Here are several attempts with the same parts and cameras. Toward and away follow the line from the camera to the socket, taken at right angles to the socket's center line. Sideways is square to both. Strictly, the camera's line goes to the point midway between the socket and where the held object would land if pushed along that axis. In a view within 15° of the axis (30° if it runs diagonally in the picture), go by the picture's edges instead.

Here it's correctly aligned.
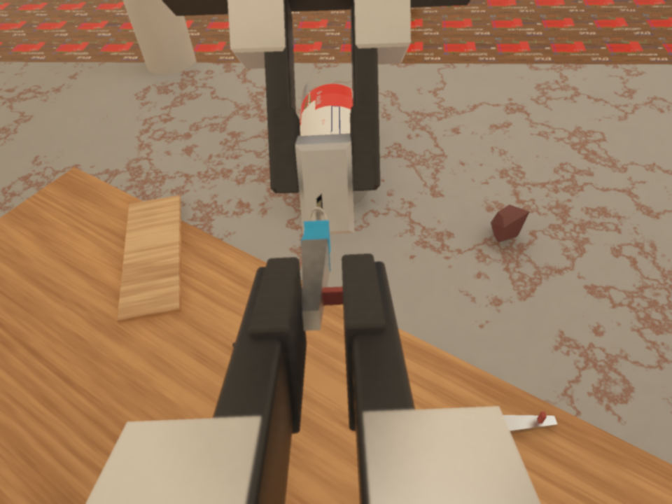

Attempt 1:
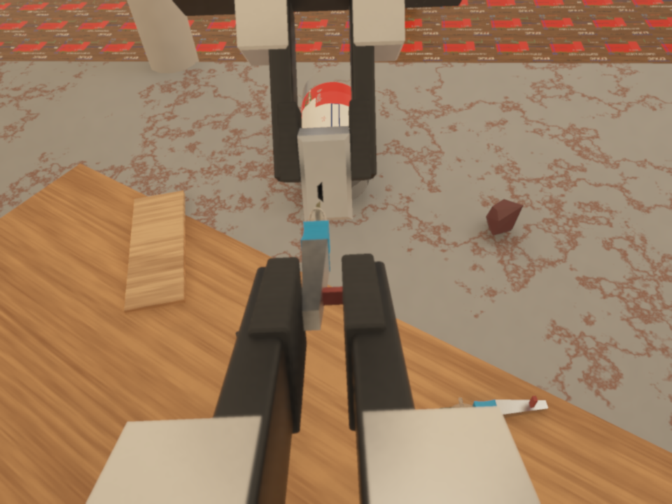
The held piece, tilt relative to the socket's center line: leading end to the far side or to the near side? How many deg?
0°

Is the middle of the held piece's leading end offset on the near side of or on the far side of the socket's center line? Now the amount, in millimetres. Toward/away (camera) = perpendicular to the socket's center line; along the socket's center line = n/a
Far side, 0.2 mm

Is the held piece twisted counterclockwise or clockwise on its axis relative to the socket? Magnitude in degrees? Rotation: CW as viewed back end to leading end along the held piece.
0°

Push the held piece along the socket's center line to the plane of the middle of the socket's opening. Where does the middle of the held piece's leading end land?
(320, 192)

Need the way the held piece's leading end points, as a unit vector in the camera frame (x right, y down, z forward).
[-0.01, -0.43, 0.90]

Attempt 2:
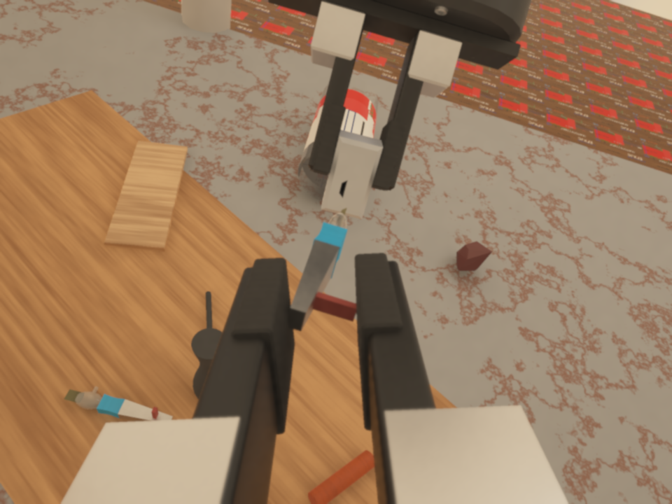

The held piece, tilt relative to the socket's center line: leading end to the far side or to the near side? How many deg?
Far side, 1°

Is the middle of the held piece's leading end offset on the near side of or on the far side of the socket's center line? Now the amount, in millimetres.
Near side, 5.0 mm

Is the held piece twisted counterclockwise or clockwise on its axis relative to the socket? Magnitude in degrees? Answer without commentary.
0°

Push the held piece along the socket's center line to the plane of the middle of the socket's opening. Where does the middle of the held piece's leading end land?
(344, 177)

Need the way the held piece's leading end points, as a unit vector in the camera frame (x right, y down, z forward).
[0.16, -0.40, 0.90]

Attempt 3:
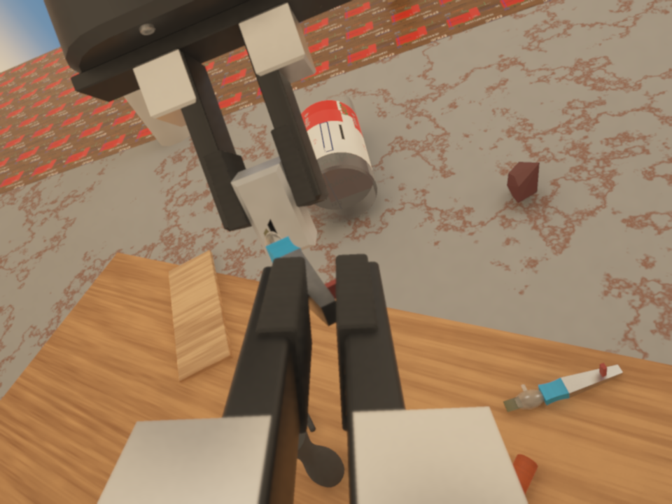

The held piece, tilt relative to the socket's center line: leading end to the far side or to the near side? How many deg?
Far side, 14°

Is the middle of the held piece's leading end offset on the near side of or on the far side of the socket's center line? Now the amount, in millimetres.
Near side, 1.3 mm

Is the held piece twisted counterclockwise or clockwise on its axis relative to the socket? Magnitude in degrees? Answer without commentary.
Clockwise, 3°

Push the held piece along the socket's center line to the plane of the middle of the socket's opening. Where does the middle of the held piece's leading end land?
(271, 225)

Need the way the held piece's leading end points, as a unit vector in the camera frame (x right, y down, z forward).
[-0.33, -0.27, 0.90]

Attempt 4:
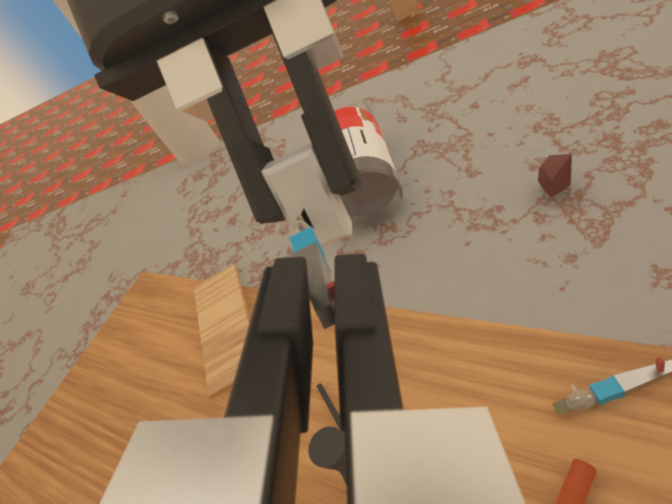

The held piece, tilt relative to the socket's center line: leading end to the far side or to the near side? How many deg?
Far side, 4°

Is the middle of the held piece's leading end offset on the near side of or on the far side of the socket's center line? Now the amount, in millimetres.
Far side, 1.9 mm

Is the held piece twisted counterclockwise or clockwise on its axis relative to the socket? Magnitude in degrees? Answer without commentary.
Clockwise, 1°

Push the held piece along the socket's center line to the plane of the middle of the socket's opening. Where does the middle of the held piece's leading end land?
(301, 223)

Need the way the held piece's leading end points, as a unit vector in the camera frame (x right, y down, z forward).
[-0.15, -0.35, 0.93]

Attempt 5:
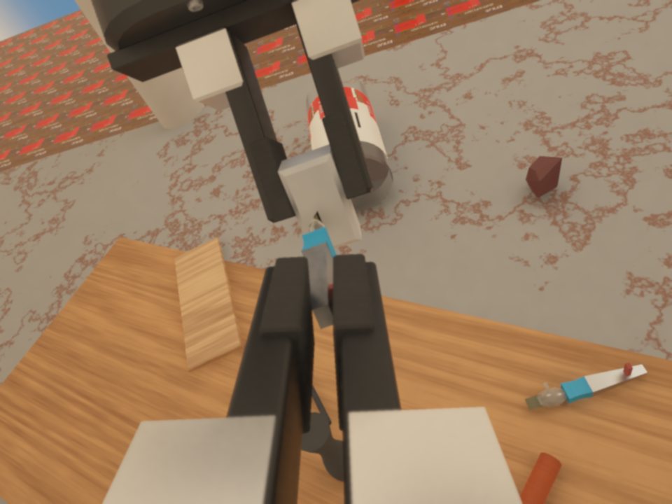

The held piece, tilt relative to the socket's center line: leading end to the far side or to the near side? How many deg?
Far side, 5°

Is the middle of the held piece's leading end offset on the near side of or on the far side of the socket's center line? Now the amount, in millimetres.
0.0 mm

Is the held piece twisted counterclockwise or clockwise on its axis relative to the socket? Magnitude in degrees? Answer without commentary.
0°

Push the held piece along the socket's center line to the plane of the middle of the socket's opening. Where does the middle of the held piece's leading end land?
(318, 221)

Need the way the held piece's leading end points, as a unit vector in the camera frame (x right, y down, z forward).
[-0.05, -0.35, 0.93]

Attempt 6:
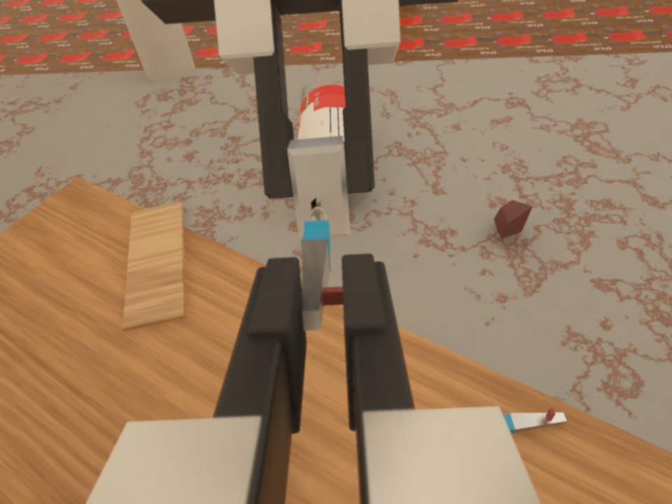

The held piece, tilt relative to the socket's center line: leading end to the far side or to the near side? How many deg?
0°

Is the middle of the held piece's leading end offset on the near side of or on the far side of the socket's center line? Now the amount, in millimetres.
Near side, 1.0 mm

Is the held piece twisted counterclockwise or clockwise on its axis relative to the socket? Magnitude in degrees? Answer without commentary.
Clockwise, 2°

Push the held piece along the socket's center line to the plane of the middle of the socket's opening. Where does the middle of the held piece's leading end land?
(319, 206)

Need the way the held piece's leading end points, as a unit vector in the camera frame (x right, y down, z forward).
[-0.01, -0.43, 0.90]

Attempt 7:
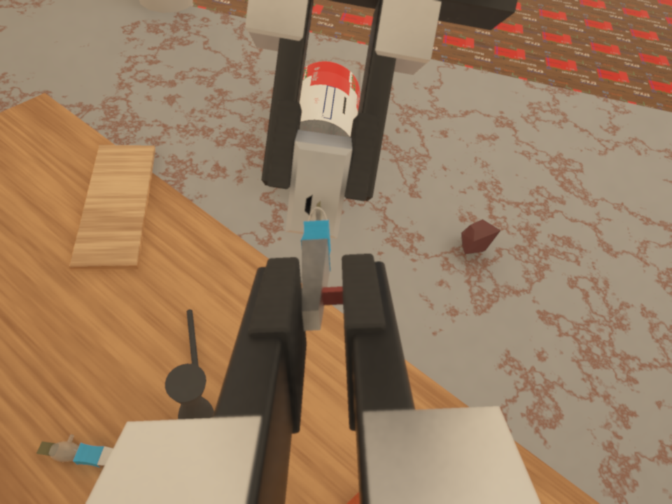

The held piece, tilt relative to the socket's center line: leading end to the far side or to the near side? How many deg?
Far side, 3°

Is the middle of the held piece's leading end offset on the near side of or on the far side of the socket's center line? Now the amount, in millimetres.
Far side, 0.7 mm

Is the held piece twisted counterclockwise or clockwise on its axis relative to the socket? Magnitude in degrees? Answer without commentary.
Counterclockwise, 12°

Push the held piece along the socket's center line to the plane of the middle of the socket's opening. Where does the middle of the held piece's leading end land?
(319, 208)

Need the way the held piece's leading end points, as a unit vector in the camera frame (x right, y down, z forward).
[-0.01, -0.43, 0.90]
